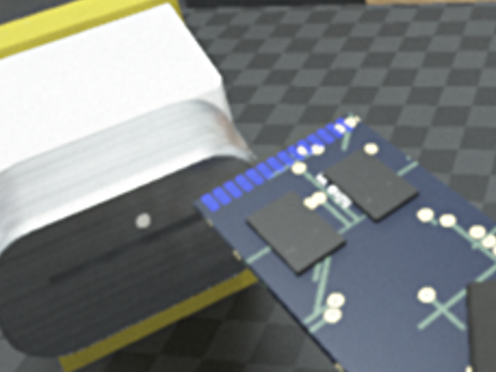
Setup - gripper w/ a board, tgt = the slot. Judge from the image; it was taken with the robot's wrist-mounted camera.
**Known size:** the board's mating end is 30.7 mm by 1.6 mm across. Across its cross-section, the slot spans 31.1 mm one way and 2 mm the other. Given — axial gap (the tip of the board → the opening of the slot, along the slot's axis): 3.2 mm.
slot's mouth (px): [149, 238]
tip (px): [276, 157]
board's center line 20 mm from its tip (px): [347, 222]
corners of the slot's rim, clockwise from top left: [48, 278], [238, 193], [241, 203], [52, 287]
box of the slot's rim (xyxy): [48, 193, 241, 287]
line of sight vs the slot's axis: 36°
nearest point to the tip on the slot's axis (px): [153, 250]
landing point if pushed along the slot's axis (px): [269, 148]
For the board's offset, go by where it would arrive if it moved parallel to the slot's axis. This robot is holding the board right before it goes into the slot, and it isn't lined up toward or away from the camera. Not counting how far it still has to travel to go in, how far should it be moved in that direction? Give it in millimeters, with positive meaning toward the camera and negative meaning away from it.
-3.5 mm
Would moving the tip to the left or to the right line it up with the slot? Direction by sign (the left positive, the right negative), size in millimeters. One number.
23.4
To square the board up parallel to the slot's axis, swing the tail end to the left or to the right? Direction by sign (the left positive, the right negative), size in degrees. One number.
10
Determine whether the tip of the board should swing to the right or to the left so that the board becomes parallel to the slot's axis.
right
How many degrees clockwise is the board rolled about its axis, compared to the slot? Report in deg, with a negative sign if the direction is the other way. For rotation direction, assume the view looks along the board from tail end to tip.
1
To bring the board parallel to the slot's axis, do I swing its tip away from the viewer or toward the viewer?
away
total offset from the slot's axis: 23.6 mm
